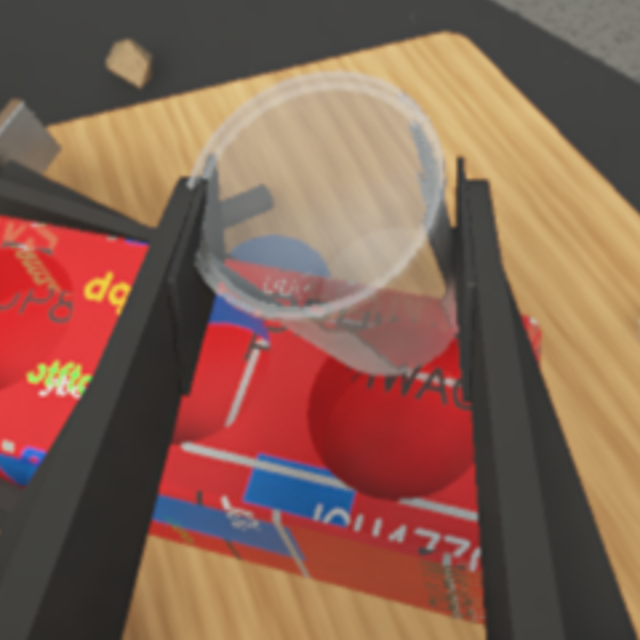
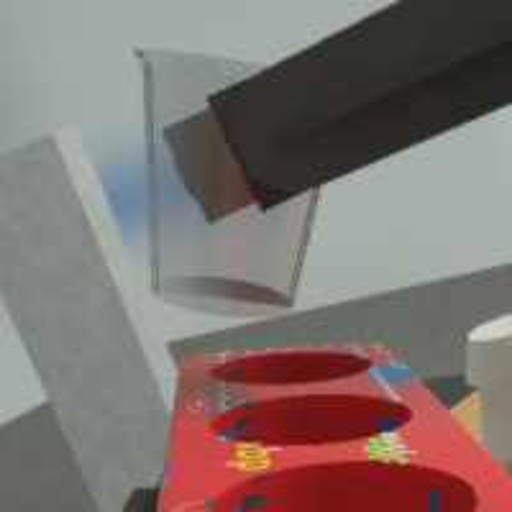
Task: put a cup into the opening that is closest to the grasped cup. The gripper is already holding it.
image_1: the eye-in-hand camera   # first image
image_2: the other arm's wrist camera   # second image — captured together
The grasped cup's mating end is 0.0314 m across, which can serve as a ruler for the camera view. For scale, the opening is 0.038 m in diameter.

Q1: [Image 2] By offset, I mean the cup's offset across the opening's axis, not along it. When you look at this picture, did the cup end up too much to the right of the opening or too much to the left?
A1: left
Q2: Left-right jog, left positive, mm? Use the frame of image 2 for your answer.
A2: -14 mm
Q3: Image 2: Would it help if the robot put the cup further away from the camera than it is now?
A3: Yes
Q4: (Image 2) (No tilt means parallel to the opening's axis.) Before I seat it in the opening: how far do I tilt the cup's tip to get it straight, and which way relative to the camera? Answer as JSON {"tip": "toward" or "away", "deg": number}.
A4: {"tip": "toward", "deg": 7}
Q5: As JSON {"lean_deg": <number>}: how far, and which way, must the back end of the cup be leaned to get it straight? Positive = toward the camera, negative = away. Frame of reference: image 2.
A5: {"lean_deg": -7}
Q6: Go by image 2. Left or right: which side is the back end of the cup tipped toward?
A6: Right
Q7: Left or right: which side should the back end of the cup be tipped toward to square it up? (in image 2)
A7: Left
